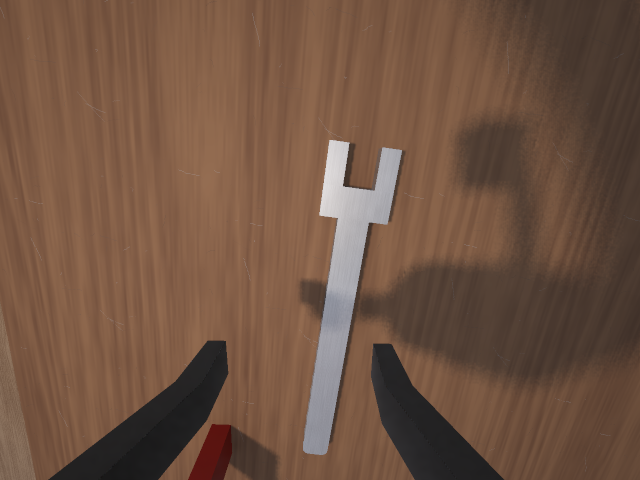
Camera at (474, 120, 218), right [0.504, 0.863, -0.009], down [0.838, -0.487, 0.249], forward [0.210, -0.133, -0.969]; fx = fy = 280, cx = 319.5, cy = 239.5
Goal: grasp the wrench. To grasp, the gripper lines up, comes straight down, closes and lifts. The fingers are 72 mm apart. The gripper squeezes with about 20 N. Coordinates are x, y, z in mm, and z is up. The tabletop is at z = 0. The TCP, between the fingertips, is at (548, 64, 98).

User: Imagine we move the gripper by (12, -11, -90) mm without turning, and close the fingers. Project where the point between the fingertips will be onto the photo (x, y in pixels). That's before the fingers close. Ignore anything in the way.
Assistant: (304, 303)

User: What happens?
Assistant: A finger hits the wrench on the way in.
